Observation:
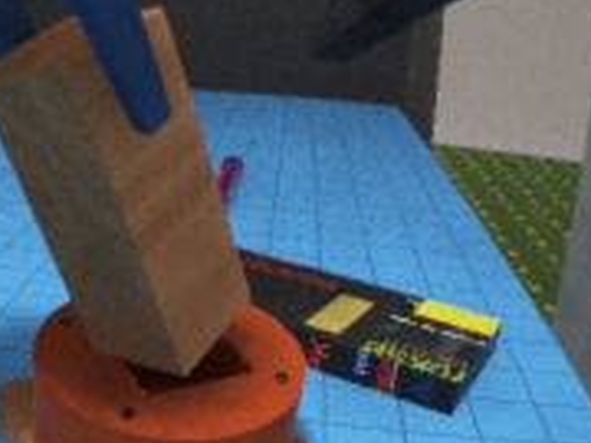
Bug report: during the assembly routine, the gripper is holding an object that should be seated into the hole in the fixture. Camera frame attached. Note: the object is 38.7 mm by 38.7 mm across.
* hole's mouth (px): [176, 349]
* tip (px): [172, 324]
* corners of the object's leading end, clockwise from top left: [160, 280], [251, 298], [185, 376], [93, 349]
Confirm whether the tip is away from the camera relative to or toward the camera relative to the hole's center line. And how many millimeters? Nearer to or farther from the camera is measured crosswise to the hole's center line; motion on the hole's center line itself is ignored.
toward, 1 mm
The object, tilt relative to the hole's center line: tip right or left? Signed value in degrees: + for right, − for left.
21
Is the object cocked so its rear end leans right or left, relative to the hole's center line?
left
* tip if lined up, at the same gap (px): [179, 323]
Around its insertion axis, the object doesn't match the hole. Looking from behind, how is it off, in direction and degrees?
Counter-clockwise by 27°
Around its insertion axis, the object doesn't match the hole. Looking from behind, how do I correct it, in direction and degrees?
Clockwise by 27°
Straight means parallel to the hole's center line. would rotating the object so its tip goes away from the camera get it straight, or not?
no
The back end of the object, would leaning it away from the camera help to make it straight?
Yes
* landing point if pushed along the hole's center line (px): [169, 350]
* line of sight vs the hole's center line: 57 degrees
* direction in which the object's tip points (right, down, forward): [0.32, 0.77, 0.55]
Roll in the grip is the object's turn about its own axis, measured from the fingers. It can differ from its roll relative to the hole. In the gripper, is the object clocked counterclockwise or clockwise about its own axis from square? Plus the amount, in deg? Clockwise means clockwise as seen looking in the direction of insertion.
counterclockwise, 8 degrees
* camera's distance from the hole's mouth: 26.4 cm
